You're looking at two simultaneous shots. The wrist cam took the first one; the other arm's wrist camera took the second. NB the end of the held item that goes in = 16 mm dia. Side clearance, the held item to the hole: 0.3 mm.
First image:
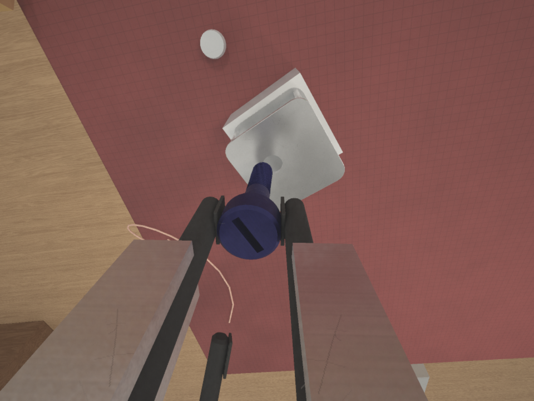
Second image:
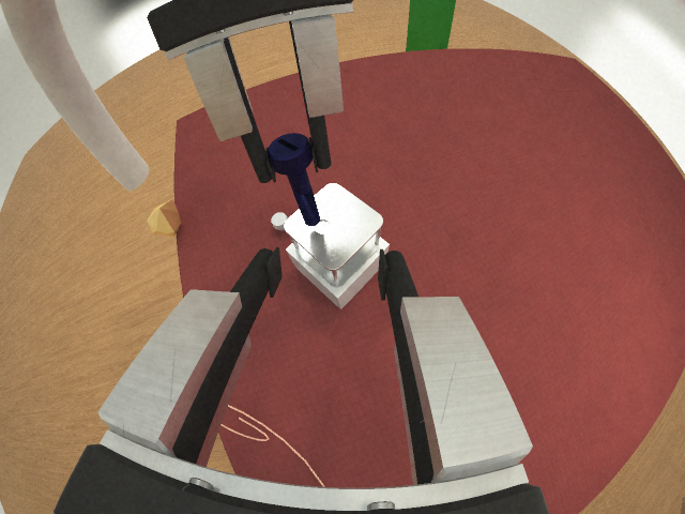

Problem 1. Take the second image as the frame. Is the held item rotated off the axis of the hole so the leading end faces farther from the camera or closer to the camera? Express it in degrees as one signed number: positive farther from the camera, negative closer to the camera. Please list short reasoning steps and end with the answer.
Leading end at (312, 220)
50 mm back along its center line: (300, 184)
If it were straight, that would be at (303, 187)
The difference has a component of 4.7 px farther from the camera
At about 0.96 px/mm, that's 4.7 / 0.96 = 4.9 mm
Its back end leans asin(4.9 / 50) = 6° that way, so its leading end points closer to the camera
=> -6
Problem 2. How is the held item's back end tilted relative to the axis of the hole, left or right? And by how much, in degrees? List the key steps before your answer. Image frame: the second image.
Leading end at (312, 220)
50 mm back along its center line: (300, 184)
If it were straight, that would be at (303, 187)
The difference has a component of 1.9 px left
At about 1.26 px/mm, that's 1.9 / 1.26 = 1.5 mm
Its back end leans asin(1.5 / 50) = 2° that way, so its leading end points right
=> left, 2 deg
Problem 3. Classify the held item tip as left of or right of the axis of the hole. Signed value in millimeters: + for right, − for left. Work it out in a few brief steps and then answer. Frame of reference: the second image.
Leading end at (312, 220), hole at (322, 226)
Gap along the axis ≈ 15.0 mm
Pushed straight in, it lands at (314, 227)
Its miss has a component of 7.9 px left
Scale that way ≈ 1.01 px/mm
Offset = 7.9 / 1.01 = 7.8 mm
=> -7.8
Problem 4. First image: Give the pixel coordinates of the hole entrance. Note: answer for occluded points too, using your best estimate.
(272, 164)
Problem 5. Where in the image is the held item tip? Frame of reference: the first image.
(262, 171)
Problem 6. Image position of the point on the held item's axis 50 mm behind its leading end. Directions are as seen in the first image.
(256, 198)
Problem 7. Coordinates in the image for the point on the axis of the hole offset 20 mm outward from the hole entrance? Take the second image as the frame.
(320, 215)
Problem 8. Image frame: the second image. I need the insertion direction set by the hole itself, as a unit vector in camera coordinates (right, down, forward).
[0.05, 0.39, 0.92]
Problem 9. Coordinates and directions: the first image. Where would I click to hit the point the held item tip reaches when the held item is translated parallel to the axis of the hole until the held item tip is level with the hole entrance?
(263, 164)
